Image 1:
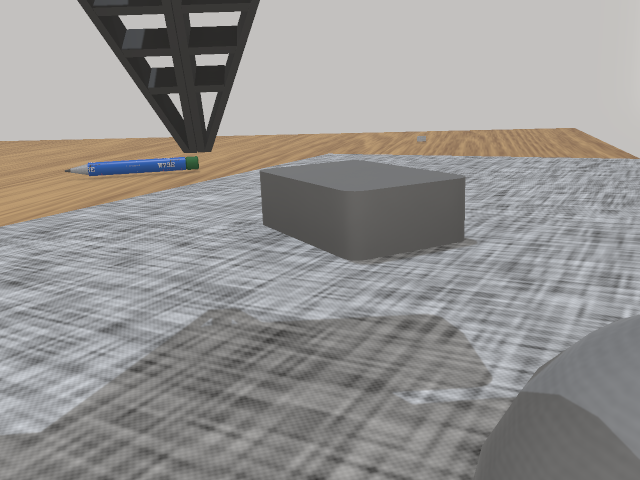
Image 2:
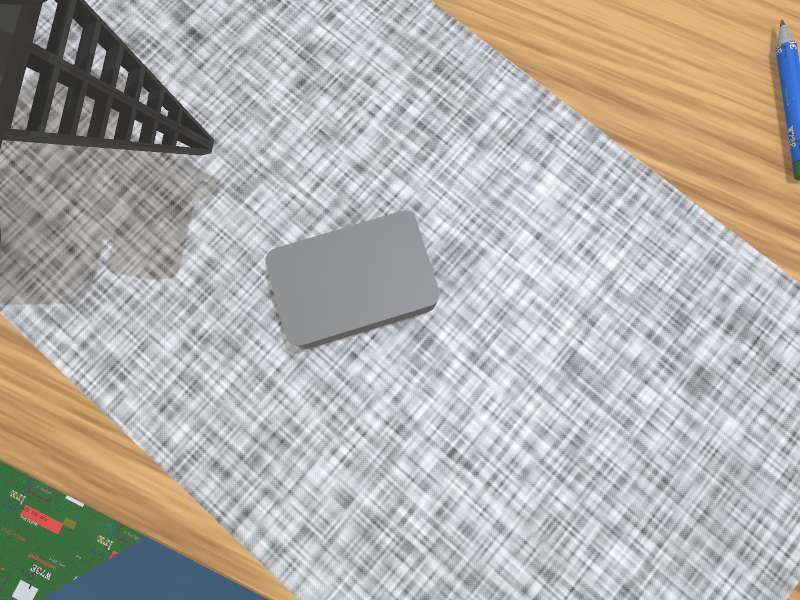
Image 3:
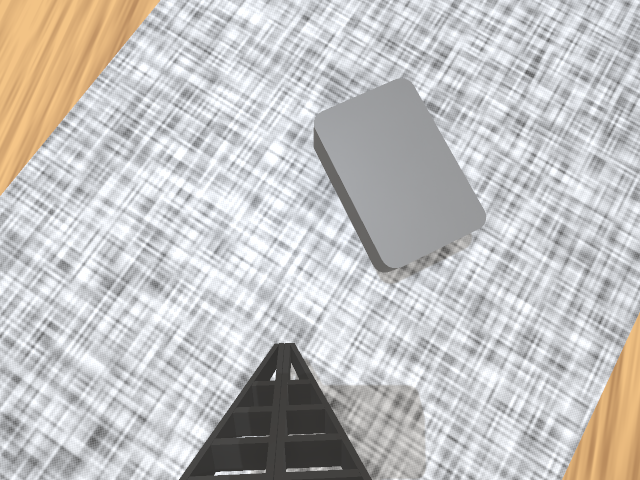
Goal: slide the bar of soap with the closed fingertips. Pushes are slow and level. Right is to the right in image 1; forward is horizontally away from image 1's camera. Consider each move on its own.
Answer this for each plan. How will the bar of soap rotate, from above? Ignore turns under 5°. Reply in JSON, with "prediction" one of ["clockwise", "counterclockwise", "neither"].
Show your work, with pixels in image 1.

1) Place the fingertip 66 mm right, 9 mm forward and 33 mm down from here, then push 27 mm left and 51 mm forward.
Center of mass: [354, 202]
Path: [431, 242] to [336, 213]
Looking along the push, its line passes 19 mm left of the center of mass.
Pushing on the left turns it clockwise.
Answer: {"prediction": "clockwise"}

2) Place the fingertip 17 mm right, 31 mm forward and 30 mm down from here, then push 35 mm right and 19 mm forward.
Center of mass: [354, 202]
Path: [274, 223] to [373, 209]
Looking along the push, its line passes 32 mm right of the center of mass.
Pushing on the right turns it counterclockwise.
Answer: {"prediction": "counterclockwise"}

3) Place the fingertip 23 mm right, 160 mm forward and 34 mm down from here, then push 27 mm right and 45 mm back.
Center of mass: [354, 202]
Path: [302, 179] to [355, 190]
Looking along the push, its line passes 18 mm left of the center of mass.
Pushing on the left turns it clockwise.
Answer: {"prediction": "clockwise"}

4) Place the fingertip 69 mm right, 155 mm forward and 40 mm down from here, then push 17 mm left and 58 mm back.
Center of mass: [354, 202]
Path: [388, 188] to [363, 210]
Looking along the push, its line passes 1 mm left of the center of mass.
The fingertip meets that side 45° from head-on, so it slides along it, and the force ends up right of the center of mass.
That turns it counterclockwise.
Answer: {"prediction": "counterclockwise"}

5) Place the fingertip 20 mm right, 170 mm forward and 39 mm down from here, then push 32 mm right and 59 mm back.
Center of mass: [354, 202]
Path: [298, 186] to [363, 203]
Looking along the push, its line passes 18 mm left of the center of mass.
Pushing on the left turns it clockwise.
Answer: {"prediction": "clockwise"}

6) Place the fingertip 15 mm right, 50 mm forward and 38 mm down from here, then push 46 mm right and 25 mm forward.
Center of mass: [354, 202]
Path: [272, 234] to [389, 216]
Looking along the push, its line passes 14 mm right of the center of mass.
Pushing on the right turns it counterclockwise.
Answer: {"prediction": "counterclockwise"}
